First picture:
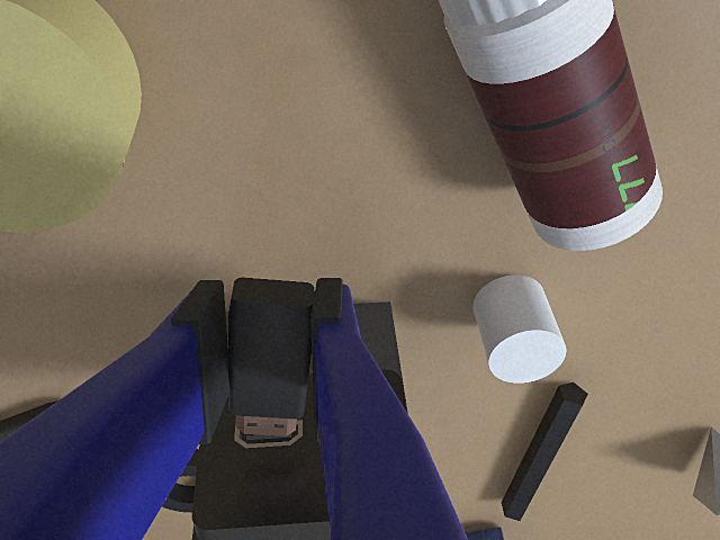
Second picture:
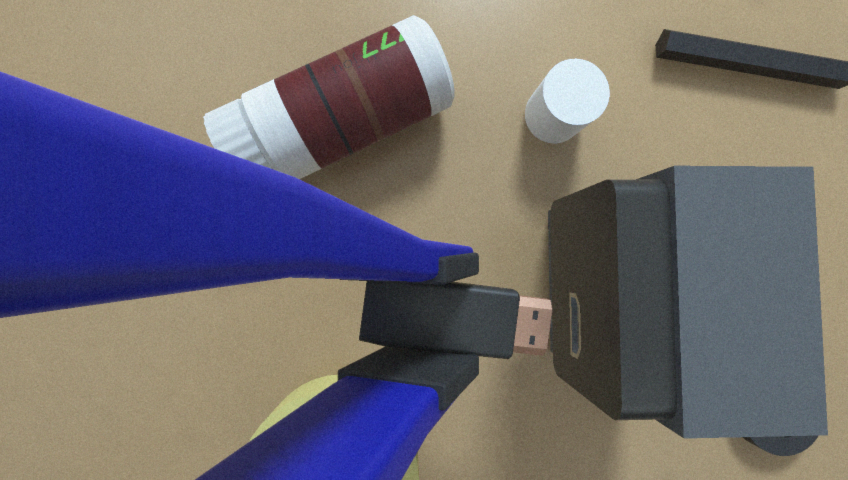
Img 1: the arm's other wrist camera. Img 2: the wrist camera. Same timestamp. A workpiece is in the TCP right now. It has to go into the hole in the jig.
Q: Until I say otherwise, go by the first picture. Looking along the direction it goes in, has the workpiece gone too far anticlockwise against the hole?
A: No
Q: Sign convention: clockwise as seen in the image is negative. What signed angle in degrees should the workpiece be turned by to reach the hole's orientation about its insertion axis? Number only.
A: 3
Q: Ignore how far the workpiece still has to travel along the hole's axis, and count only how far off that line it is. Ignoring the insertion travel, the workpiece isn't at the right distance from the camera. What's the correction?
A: Move it farther from the camera.
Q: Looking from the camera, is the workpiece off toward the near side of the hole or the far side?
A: Near side
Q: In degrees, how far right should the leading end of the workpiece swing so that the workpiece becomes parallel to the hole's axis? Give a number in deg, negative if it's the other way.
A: 7
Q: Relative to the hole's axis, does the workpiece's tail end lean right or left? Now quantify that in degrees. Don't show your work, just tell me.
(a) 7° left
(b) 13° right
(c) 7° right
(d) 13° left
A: c
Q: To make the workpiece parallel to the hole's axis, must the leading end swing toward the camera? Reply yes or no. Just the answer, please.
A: Yes
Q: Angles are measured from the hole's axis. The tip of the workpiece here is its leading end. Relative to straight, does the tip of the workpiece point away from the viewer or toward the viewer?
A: away
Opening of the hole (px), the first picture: (268, 434)
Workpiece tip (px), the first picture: (265, 427)
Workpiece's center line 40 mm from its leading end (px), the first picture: (272, 313)
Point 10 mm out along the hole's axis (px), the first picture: (264, 409)
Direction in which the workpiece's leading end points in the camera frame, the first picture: [-0.12, 0.71, 0.69]
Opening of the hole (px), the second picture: (575, 325)
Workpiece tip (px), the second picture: (547, 327)
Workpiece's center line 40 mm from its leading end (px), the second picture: (388, 309)
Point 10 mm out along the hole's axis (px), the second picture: (537, 325)
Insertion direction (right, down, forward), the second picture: [1.00, 0.00, 0.05]
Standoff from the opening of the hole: 9.0 mm
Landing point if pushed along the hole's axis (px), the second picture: (582, 327)
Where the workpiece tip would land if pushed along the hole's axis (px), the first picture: (269, 450)
